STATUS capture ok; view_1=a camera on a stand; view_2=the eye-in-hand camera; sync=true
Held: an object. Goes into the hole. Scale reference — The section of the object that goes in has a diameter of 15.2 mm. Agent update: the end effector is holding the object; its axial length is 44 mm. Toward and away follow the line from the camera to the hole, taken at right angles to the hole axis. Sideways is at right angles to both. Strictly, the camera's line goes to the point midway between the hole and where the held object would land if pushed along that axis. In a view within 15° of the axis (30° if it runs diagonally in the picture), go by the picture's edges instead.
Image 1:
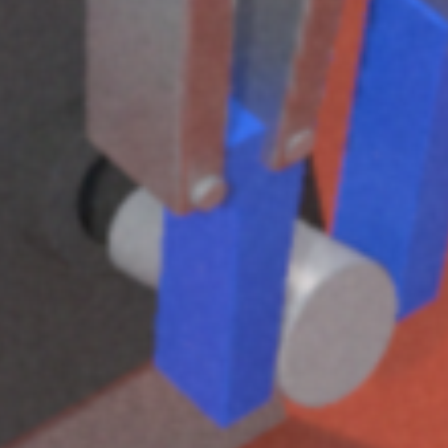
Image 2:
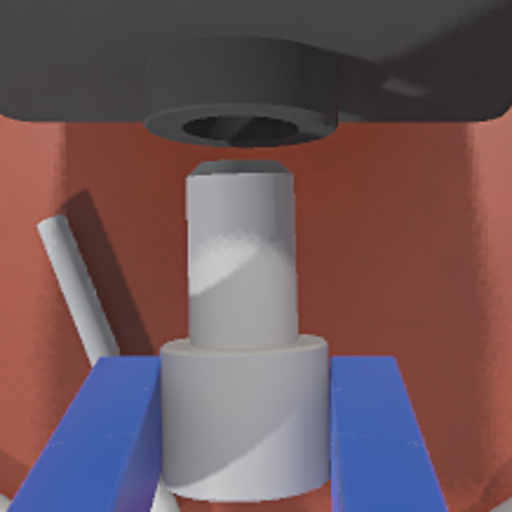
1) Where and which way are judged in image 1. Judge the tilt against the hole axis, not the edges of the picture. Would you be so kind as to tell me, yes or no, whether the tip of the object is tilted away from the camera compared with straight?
No

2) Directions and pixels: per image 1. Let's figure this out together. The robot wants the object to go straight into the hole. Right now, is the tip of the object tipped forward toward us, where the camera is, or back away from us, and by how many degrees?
Forward toward us, 6 degrees.

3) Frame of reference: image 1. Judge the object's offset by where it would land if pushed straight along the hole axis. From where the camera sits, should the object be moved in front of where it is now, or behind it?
in front

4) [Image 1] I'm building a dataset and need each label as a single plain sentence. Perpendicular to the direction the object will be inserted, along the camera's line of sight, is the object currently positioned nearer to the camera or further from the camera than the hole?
It is positioned further from the camera.

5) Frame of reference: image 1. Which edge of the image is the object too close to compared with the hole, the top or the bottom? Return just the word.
bottom

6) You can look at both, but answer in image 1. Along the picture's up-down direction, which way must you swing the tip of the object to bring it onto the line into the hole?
Downward
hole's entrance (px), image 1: [121, 194]
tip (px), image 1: [140, 222]
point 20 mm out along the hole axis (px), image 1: [203, 230]
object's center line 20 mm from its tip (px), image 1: [228, 272]
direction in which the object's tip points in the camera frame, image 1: [-0.79, -0.35, 0.50]
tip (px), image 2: [239, 162]
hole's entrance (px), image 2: [240, 129]
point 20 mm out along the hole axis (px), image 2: [239, 272]
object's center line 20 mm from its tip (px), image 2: [243, 303]
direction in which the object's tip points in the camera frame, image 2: [-0.03, -1.00, 0.09]
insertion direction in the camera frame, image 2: [0.00, -0.98, 0.21]
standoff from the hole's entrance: 4.0 mm
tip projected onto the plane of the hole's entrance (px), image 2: [240, 134]
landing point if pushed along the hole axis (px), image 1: [123, 215]

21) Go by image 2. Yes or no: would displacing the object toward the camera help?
Yes

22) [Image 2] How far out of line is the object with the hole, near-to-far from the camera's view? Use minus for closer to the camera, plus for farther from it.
+3.6 mm

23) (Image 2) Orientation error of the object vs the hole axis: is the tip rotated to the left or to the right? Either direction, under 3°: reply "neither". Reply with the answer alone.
neither
